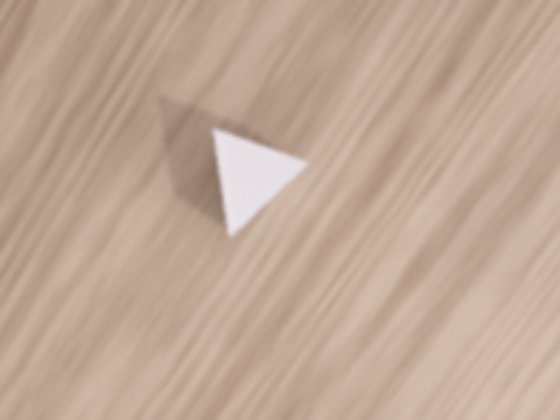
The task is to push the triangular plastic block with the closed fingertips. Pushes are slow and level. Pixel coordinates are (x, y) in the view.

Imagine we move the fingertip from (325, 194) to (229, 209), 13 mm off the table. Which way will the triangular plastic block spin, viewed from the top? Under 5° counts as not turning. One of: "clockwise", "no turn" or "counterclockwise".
clockwise

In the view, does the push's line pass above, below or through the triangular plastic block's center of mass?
Below it

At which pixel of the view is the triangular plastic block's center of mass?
(249, 177)

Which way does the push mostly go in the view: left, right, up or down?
left
